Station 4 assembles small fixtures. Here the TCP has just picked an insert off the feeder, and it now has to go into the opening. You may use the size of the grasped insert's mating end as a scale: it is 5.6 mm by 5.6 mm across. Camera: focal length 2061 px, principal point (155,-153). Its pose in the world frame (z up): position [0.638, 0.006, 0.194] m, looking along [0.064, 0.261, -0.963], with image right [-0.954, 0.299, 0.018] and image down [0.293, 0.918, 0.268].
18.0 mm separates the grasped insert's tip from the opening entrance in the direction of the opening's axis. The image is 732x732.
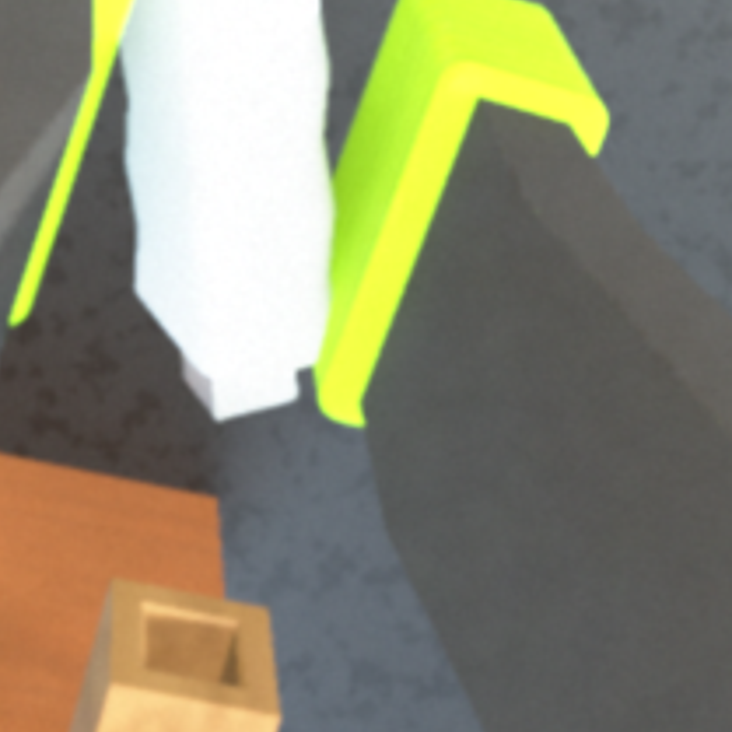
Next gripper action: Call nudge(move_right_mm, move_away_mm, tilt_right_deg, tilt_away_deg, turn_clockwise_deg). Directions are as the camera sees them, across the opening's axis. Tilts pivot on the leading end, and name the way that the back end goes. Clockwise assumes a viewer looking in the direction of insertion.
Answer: nudge(1.7, -2.0, 17, 4, 20)
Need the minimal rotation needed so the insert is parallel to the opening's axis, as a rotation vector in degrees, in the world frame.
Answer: [0, 0, -17]
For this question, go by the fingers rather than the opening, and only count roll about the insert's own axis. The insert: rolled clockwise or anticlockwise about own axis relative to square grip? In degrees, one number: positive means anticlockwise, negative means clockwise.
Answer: 20
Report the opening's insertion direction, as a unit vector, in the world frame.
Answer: [0.52, 0.86, 0.00]
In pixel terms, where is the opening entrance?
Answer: (192,644)
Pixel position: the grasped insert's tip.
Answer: (239,390)
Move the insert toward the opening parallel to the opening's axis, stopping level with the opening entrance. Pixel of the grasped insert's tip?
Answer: (174,619)
